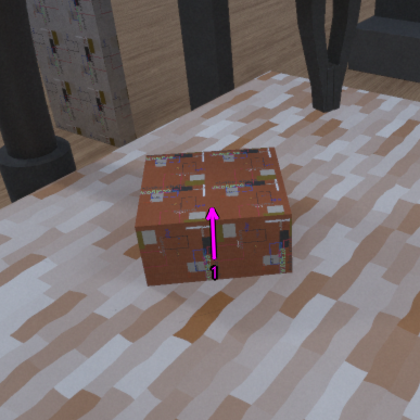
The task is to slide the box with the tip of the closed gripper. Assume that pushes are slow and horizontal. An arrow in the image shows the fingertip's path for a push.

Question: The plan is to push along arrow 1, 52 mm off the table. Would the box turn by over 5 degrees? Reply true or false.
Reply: false
